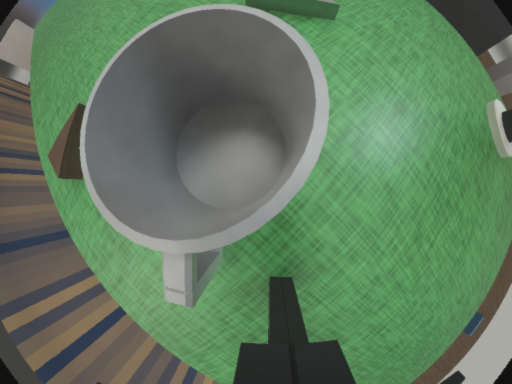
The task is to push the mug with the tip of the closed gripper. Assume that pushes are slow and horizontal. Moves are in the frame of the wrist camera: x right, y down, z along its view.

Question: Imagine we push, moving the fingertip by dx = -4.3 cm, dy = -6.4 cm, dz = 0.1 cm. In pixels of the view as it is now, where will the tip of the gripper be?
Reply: [215, 195]

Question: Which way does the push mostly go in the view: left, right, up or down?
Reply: up

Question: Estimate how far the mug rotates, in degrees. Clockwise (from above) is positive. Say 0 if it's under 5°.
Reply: 28

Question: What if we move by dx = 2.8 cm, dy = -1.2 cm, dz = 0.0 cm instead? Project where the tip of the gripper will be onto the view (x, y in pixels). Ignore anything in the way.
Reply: [320, 268]
